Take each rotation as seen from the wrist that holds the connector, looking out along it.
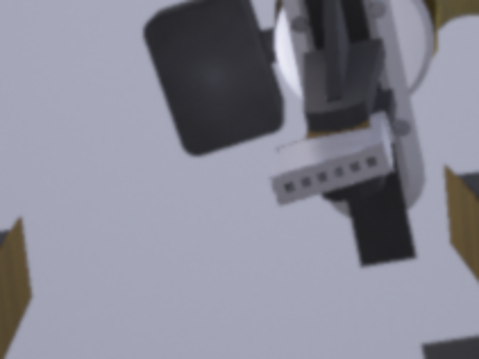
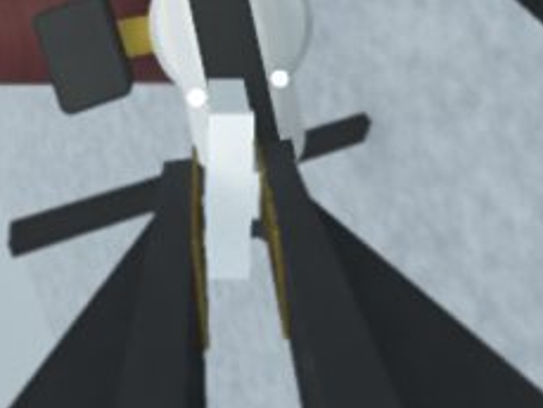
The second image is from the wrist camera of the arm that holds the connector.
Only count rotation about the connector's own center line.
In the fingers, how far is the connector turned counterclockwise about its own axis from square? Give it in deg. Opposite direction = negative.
-7
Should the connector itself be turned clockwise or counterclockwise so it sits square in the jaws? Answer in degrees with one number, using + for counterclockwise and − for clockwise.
+7
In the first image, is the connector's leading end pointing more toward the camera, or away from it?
Toward
